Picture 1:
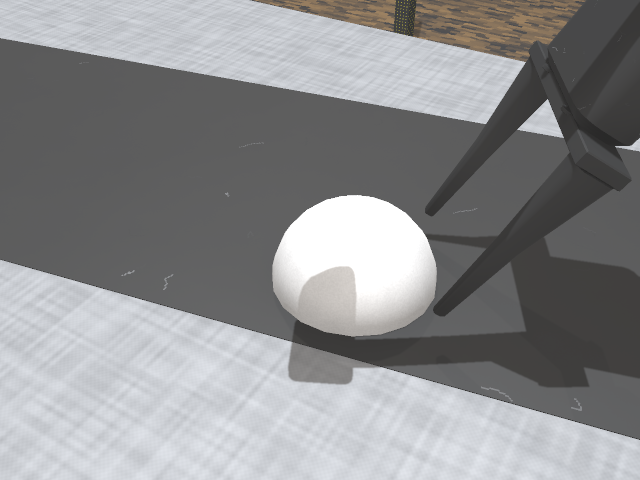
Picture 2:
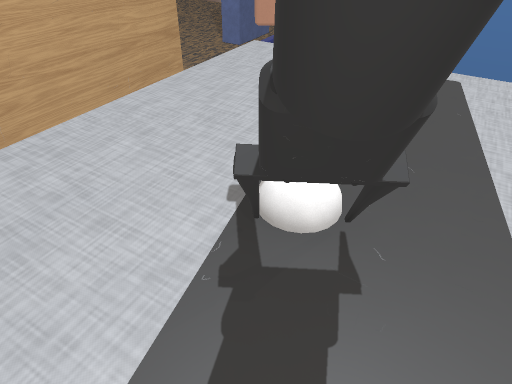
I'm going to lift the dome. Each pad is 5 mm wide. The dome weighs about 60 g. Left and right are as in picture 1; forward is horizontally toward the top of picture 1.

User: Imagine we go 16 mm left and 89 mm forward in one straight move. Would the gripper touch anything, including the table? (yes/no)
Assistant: yes
